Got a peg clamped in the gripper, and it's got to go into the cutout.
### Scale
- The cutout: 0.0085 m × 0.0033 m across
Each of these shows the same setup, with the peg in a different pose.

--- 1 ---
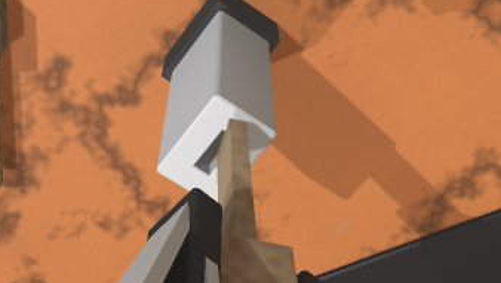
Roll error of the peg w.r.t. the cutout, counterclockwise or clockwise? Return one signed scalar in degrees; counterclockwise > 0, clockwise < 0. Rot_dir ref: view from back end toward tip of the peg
21

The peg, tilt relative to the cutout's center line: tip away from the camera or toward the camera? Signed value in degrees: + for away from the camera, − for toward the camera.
-4

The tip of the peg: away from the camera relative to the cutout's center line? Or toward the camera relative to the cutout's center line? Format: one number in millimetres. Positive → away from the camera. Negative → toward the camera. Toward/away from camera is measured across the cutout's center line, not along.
-3.7

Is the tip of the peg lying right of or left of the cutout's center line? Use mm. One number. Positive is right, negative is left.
2.5

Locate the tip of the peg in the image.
[231, 140]

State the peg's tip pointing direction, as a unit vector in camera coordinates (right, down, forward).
[-0.04, -0.51, 0.86]

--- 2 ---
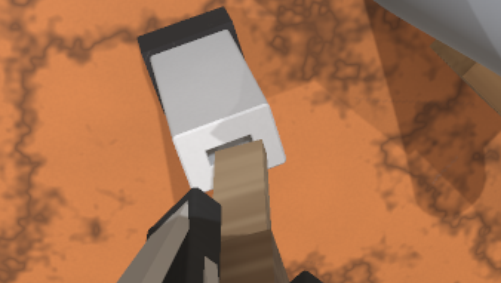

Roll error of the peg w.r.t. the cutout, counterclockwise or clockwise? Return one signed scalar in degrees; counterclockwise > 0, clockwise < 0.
0

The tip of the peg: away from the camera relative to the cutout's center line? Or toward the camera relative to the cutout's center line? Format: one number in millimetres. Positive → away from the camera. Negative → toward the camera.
-4.4

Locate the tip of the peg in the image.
[240, 152]

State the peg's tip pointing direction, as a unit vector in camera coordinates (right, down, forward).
[0.00, -0.46, 0.89]

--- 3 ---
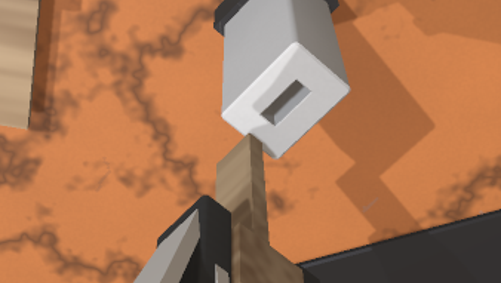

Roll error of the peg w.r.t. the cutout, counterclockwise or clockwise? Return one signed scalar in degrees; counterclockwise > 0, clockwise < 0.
0

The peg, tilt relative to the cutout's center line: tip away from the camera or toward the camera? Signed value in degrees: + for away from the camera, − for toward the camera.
0

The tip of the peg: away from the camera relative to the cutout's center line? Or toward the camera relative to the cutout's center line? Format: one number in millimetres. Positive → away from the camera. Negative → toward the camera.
8.2

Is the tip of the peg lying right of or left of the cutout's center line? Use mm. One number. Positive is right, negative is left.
-8.1

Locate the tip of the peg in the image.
[239, 153]

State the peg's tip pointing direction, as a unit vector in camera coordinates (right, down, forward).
[-0.01, -0.45, 0.89]

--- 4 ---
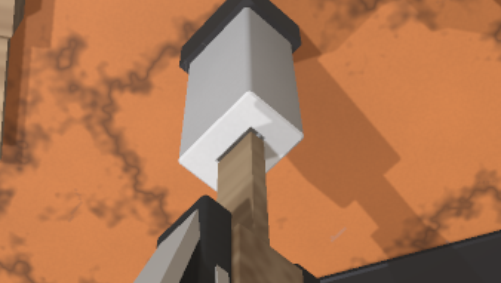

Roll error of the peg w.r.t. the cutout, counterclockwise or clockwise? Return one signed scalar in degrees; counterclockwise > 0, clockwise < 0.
0

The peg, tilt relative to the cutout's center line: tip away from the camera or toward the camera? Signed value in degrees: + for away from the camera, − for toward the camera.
0

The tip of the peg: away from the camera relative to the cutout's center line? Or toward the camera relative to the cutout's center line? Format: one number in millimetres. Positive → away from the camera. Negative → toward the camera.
0.0

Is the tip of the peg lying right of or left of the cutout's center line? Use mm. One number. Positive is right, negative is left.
0.0

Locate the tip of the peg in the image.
[240, 152]

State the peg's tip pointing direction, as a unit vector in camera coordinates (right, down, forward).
[0.00, -0.46, 0.89]
